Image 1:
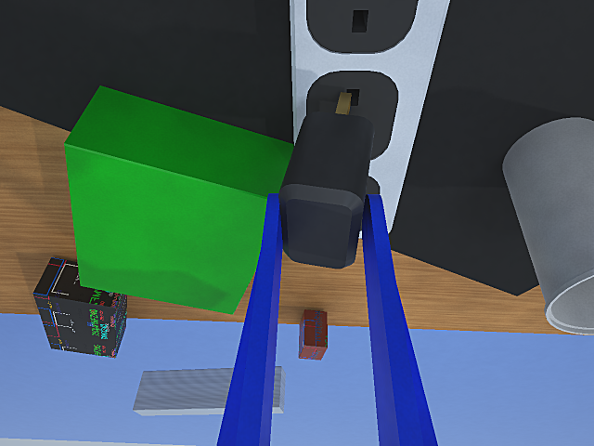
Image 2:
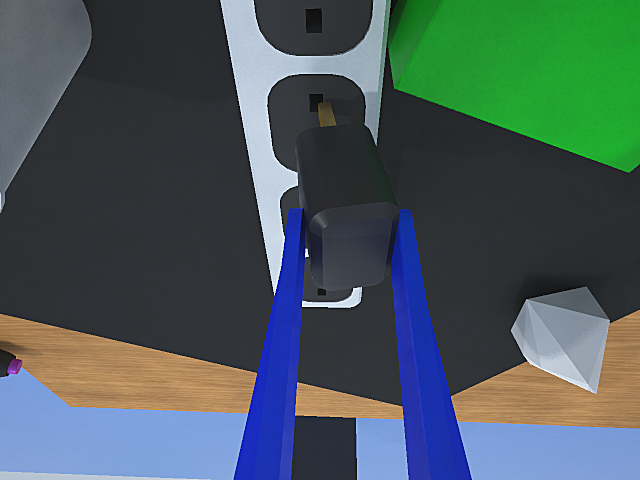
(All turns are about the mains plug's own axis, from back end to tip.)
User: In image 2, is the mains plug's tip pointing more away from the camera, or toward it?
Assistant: Away
